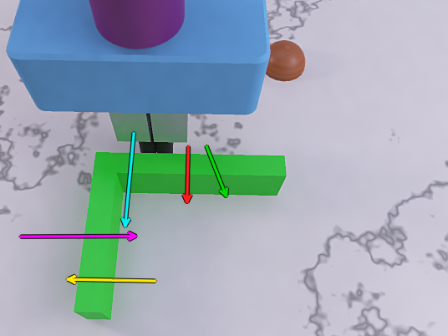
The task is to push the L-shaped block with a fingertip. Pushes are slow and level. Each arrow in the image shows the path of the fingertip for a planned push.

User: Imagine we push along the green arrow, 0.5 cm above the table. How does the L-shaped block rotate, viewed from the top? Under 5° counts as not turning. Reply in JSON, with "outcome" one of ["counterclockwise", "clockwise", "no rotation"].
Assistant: {"outcome": "clockwise"}
